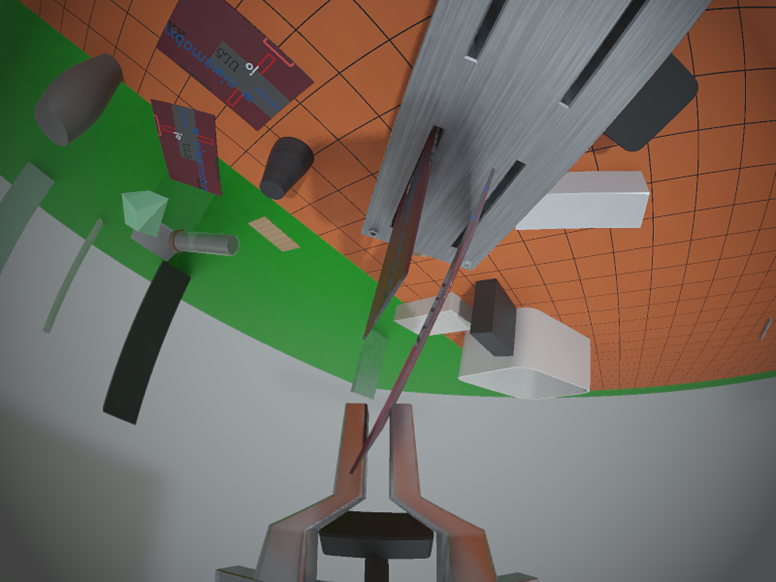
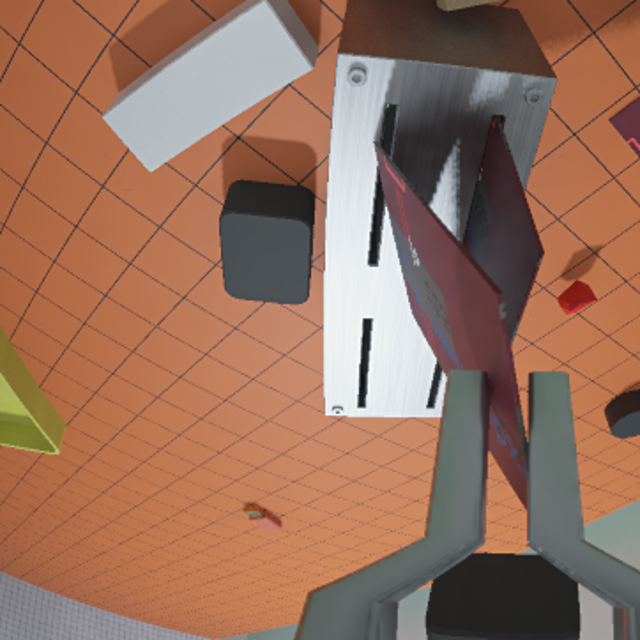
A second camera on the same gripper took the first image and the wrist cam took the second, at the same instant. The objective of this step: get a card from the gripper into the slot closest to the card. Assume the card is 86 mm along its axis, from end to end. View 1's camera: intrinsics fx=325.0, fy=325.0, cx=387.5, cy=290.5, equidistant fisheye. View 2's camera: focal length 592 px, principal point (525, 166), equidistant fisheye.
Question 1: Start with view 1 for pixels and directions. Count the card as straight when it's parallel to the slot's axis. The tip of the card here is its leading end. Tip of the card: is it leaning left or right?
Right.
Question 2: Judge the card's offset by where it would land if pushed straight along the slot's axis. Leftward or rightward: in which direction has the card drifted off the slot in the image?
Leftward
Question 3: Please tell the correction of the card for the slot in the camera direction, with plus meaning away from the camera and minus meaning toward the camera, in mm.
+8.9 mm
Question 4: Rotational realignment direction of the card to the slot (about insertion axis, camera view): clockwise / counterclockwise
clockwise
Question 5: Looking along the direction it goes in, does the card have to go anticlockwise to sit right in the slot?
No
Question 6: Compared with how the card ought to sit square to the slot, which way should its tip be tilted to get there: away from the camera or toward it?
Away from the camera
